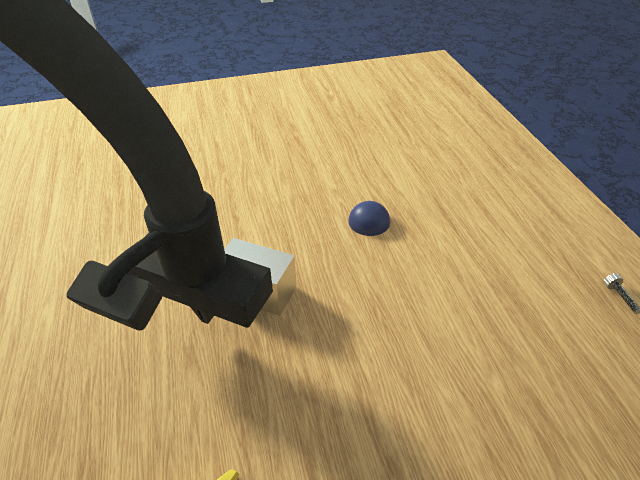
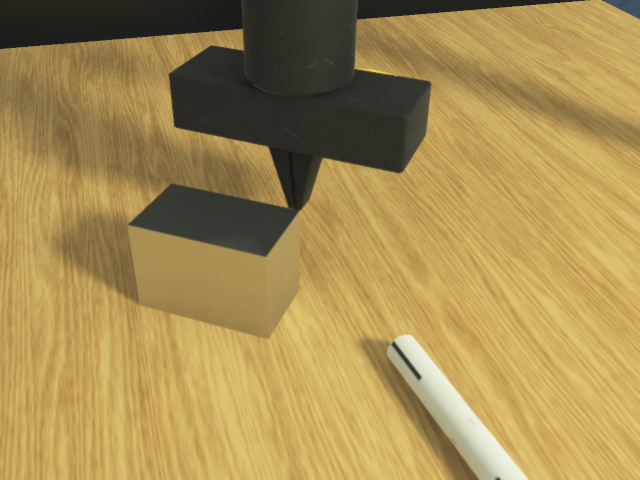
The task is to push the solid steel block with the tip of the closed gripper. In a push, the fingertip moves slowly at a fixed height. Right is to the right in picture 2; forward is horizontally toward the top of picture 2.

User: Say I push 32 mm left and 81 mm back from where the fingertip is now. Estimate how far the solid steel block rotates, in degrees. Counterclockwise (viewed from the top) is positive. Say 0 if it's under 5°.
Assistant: -49
